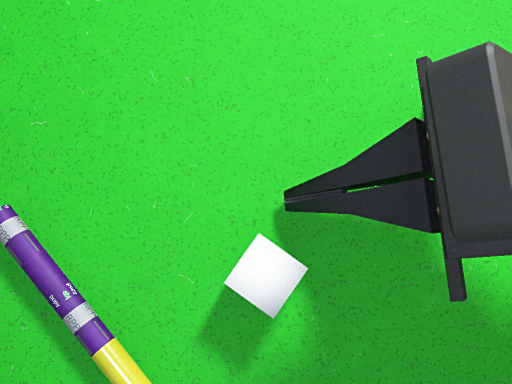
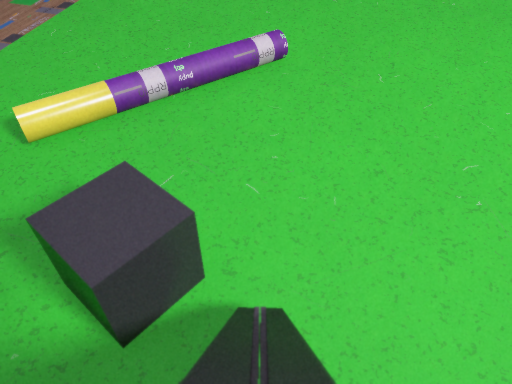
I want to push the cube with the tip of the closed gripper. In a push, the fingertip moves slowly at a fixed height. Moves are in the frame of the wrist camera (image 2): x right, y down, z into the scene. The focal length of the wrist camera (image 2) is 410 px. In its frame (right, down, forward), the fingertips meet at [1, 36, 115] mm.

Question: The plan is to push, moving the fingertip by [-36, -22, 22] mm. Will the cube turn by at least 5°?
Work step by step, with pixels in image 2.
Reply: The push goes from [259, 319] to [149, 234].
In image 2, it goes mostly left.
The center of mass is at [124, 251]. Projected to the push's height, it's at [130, 267].
The push's line passes above the center of mass.
Pushing left, above the center of mass, turns it counterclockwise.
Answer: Yes
